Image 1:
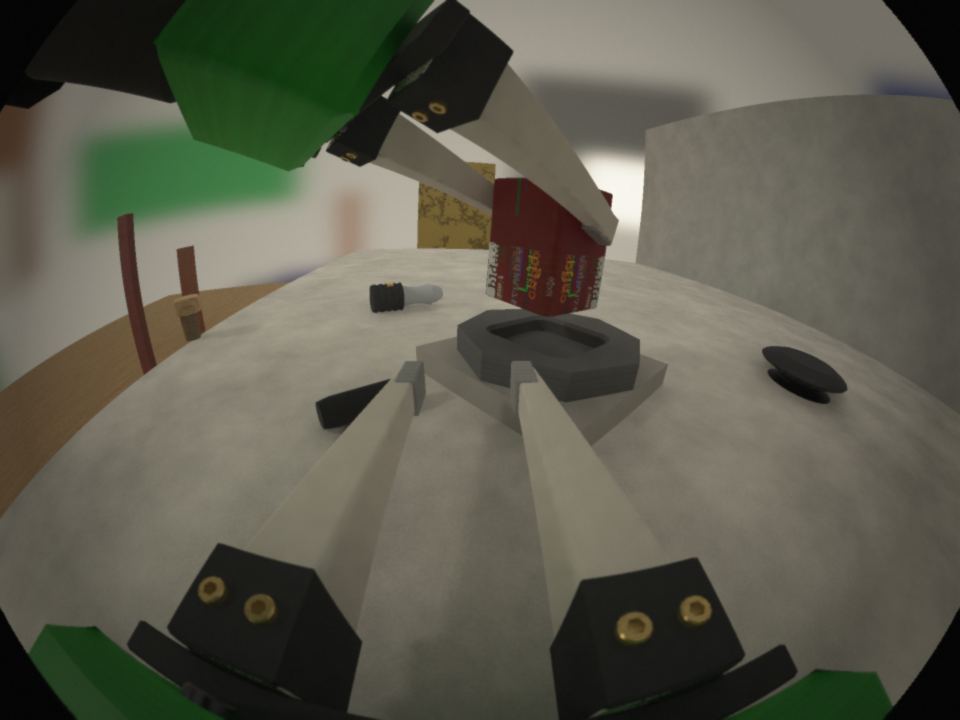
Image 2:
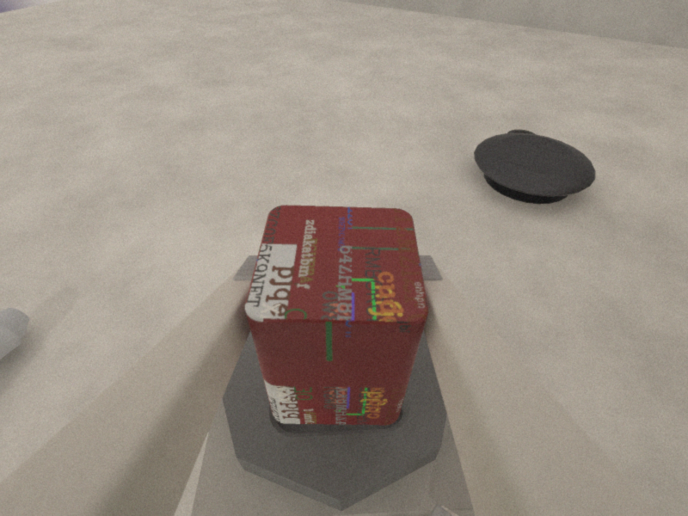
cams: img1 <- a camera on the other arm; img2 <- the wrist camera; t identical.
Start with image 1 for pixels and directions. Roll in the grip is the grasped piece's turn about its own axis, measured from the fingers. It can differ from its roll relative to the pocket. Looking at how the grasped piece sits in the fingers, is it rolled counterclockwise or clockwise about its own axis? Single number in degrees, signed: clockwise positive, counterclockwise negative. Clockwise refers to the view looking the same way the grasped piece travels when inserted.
0

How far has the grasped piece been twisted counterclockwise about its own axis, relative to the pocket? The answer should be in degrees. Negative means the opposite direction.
-3

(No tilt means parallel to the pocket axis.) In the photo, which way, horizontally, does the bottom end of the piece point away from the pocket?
Left

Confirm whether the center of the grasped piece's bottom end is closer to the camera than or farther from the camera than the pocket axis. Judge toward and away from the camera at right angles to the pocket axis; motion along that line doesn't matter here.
closer

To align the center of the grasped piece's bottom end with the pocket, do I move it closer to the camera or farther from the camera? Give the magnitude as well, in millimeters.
7.6 mm farther
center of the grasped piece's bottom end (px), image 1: [541, 300]
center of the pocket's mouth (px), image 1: [549, 333]
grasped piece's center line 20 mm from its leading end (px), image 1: [547, 258]
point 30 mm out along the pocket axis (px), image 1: [556, 275]
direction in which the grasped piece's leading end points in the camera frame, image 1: [-0.07, 0.90, 0.42]
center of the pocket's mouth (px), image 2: [338, 367]
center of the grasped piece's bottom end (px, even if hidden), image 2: [337, 365]
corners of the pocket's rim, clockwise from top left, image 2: [283, 320], [391, 316], [407, 425], [272, 432]
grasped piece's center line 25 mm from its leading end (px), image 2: [338, 324]
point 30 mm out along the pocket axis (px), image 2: [336, 323]
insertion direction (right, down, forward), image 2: [0.00, 0.71, 0.70]
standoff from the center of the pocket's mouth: 18.1 mm
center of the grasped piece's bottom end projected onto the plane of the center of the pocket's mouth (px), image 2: [338, 390]
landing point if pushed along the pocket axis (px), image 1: [538, 336]
